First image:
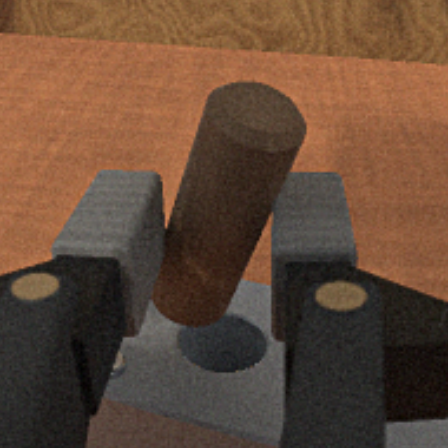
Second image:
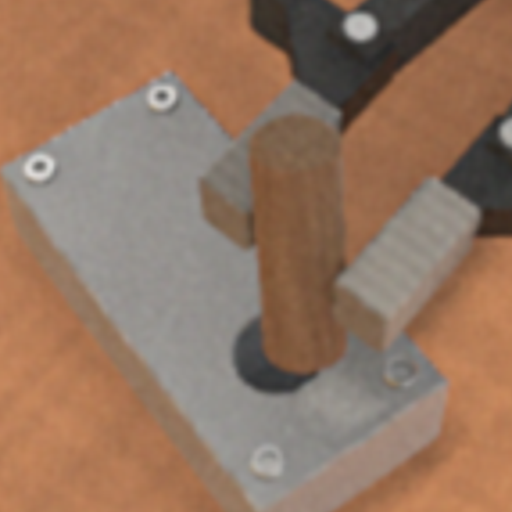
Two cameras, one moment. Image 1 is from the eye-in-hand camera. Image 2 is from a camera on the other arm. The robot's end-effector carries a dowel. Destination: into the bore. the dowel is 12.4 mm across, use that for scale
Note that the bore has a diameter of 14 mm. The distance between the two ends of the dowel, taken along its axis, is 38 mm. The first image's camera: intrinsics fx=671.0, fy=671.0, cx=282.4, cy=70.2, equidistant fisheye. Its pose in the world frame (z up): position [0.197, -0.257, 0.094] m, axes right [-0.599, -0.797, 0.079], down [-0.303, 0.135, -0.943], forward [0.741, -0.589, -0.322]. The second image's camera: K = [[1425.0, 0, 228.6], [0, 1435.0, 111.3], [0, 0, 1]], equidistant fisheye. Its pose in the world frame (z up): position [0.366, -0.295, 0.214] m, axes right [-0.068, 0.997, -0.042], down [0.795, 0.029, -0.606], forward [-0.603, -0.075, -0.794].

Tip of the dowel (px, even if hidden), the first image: (187, 298)
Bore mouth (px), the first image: (223, 340)
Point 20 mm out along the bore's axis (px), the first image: (227, 237)
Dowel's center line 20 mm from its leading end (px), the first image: (220, 212)
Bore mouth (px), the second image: (277, 352)
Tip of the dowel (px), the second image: (306, 350)
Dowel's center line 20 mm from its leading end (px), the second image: (300, 244)
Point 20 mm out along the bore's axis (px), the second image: (276, 286)
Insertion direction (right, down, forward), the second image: [0.04, 0.61, 0.79]
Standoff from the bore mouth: 8 mm
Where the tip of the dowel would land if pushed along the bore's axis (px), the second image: (305, 374)
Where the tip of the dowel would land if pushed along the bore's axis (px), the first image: (187, 336)
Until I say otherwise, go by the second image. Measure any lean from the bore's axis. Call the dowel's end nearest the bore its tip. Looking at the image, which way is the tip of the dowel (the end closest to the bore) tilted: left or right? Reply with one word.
right
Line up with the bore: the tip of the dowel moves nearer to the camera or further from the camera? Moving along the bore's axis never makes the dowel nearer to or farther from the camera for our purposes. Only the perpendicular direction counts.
Further
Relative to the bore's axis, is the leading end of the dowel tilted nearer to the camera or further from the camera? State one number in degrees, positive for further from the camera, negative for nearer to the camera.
-19
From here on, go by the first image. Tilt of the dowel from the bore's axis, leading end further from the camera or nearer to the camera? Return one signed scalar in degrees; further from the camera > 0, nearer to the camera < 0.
+15
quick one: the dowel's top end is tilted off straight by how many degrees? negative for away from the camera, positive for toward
+15°
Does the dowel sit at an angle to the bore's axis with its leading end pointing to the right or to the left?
Left
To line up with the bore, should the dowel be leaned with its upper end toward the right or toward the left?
Its upper end should be leaned toward the left.
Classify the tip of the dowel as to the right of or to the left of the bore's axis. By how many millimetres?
Left, 6 mm
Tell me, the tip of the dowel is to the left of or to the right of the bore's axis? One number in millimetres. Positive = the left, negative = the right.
+6
